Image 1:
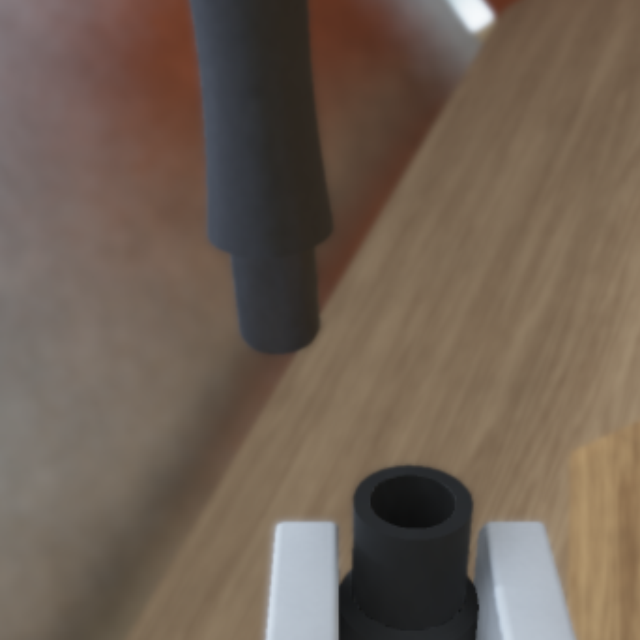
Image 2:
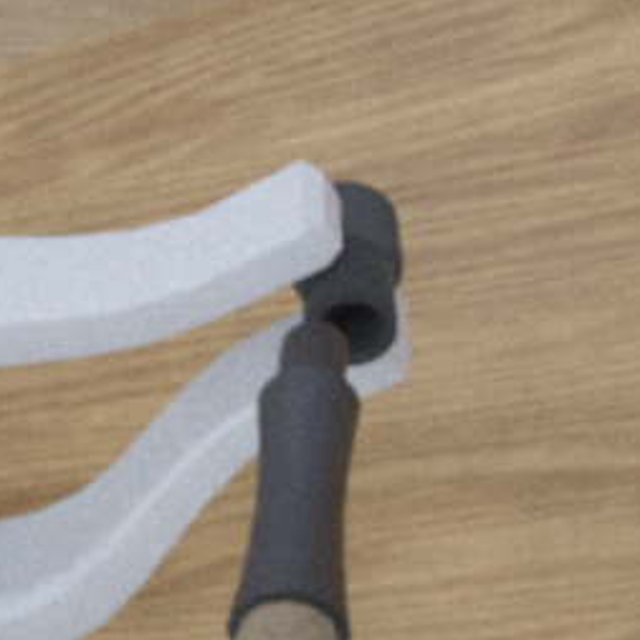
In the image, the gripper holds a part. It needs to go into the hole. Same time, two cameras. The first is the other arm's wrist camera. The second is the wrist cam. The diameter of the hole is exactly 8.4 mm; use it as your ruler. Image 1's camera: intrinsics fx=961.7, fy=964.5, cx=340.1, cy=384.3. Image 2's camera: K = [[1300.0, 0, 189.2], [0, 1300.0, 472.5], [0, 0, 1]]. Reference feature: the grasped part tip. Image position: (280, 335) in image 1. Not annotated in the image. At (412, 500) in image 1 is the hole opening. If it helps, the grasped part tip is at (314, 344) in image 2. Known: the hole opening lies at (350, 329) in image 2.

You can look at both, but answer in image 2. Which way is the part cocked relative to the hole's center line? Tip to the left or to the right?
Right

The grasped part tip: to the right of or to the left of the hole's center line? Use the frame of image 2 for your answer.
Left

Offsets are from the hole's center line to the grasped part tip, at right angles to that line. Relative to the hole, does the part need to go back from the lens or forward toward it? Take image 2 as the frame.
Back from the lens, 12 mm.

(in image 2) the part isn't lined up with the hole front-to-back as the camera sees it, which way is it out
forward, toward the camera

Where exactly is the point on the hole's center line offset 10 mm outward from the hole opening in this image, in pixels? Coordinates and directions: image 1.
(417, 415)

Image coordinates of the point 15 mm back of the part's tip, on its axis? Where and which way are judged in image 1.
(266, 178)

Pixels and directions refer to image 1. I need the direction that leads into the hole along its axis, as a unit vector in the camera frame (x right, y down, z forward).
[0.00, 0.86, 0.52]

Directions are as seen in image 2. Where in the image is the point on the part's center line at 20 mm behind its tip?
(303, 470)

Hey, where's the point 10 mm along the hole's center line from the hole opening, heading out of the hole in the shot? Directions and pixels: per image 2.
(354, 381)

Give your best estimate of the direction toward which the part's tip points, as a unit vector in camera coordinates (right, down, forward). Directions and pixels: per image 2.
[0.12, -0.68, 0.72]

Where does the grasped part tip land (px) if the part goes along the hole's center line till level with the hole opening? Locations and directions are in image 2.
(311, 252)

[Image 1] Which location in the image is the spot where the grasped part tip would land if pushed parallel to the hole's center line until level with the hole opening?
(286, 491)

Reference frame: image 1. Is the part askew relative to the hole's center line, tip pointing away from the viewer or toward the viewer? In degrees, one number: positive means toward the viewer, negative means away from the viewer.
-4

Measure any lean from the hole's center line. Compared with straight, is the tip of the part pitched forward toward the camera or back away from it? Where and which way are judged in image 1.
The tip is pitched back away from the camera.
